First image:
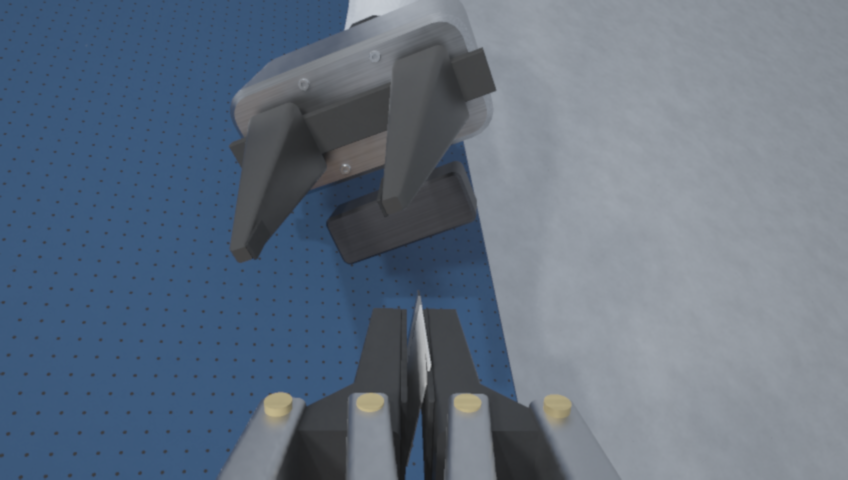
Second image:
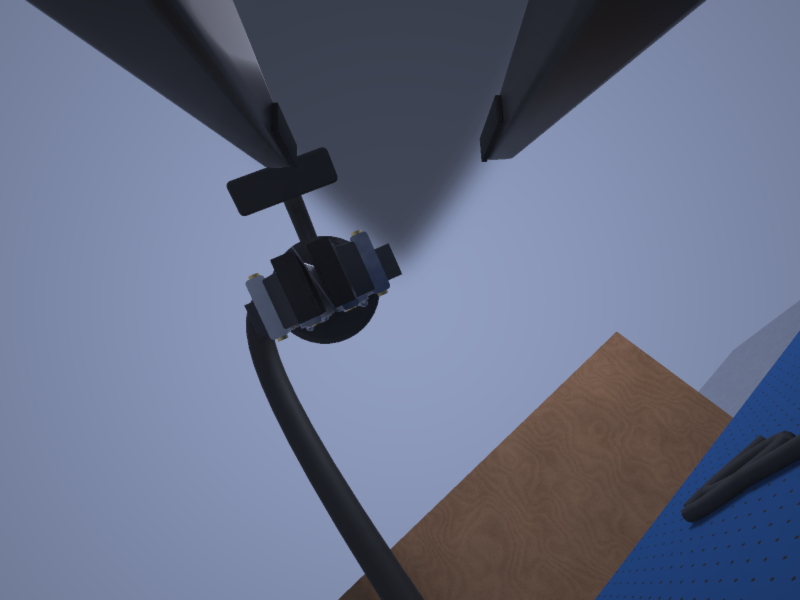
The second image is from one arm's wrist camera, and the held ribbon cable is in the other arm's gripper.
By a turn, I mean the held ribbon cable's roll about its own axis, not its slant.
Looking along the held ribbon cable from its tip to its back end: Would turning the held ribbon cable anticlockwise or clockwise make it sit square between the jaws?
clockwise
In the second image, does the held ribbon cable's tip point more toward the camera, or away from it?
toward
